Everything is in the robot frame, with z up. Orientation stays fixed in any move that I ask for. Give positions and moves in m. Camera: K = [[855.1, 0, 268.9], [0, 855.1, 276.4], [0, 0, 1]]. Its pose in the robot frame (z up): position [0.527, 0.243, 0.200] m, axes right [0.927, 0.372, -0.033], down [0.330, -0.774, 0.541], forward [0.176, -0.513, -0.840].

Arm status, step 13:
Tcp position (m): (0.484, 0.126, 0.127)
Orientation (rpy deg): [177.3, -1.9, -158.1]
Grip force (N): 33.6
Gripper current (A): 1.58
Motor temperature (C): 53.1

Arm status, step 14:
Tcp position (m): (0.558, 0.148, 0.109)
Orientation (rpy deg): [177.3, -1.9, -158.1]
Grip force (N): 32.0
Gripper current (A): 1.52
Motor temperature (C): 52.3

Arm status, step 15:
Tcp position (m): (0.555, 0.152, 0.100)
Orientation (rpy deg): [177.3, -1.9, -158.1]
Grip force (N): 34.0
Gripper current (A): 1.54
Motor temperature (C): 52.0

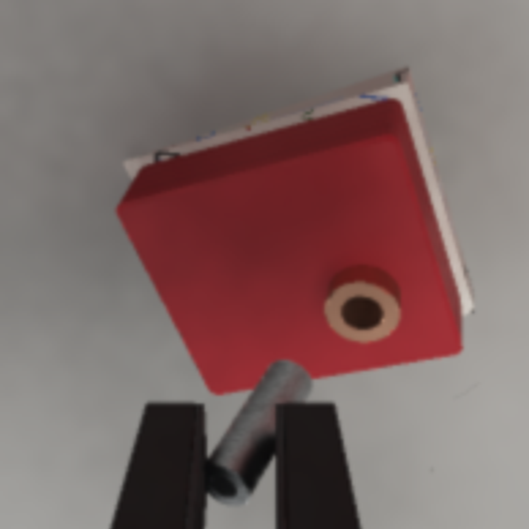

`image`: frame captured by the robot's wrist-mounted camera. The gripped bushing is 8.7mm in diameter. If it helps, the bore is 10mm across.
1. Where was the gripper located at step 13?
(0.484, 0.126, 0.127)

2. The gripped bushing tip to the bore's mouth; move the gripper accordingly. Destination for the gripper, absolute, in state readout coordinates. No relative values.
(0.578, 0.139, 0.050)
